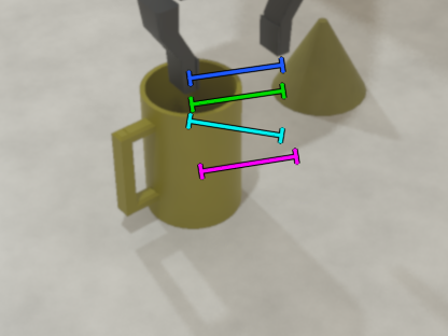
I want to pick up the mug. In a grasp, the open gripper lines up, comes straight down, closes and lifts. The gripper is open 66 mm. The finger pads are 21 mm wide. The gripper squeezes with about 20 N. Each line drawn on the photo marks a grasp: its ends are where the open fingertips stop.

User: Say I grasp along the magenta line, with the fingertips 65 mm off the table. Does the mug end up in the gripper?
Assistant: No
